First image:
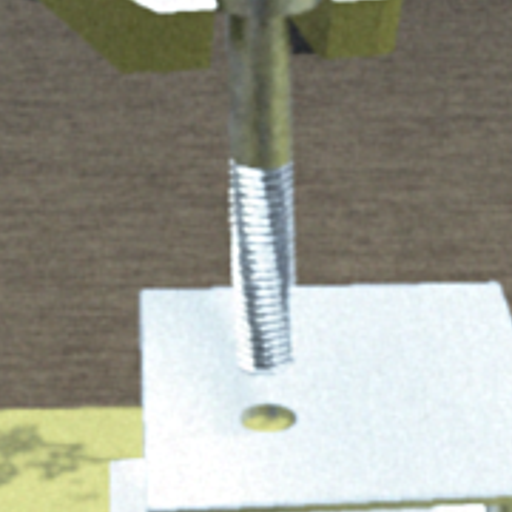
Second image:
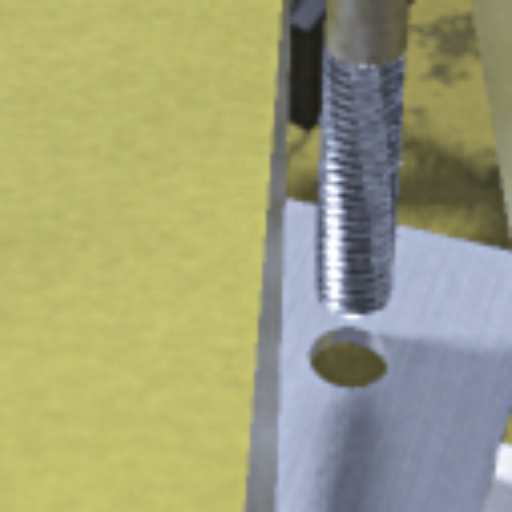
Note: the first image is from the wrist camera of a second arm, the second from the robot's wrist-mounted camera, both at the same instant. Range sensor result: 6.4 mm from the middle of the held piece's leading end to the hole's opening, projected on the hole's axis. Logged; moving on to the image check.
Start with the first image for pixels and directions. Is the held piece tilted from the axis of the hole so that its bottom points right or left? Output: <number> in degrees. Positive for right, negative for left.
0.0
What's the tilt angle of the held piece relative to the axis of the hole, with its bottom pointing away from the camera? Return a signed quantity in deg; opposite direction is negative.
0.2
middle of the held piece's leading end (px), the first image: (266, 364)
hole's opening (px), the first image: (268, 418)
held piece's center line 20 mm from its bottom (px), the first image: (262, 181)
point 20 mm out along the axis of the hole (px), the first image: (263, 242)
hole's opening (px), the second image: (349, 357)
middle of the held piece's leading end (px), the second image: (353, 291)
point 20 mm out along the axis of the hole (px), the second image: (359, 145)
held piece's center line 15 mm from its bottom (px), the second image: (361, 129)
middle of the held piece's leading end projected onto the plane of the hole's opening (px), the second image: (349, 357)
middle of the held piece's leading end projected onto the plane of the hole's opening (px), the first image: (267, 418)
